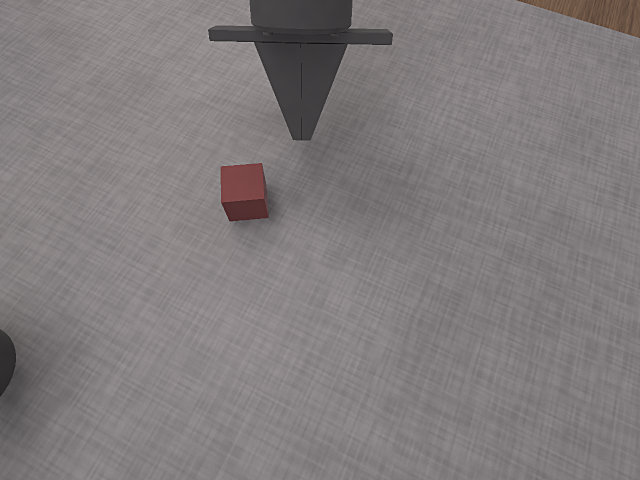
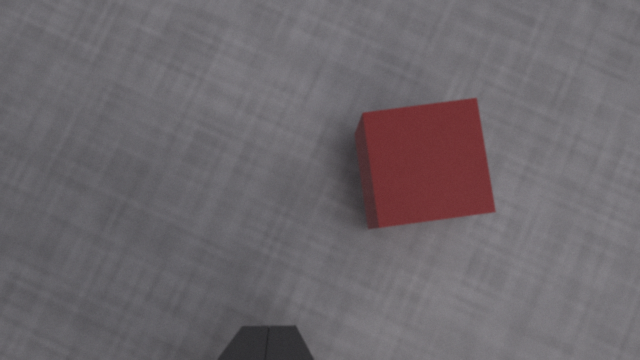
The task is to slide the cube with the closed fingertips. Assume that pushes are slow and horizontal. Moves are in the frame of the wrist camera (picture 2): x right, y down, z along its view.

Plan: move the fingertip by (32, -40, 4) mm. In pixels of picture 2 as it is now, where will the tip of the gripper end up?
(413, 163)

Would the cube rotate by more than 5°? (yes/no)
no
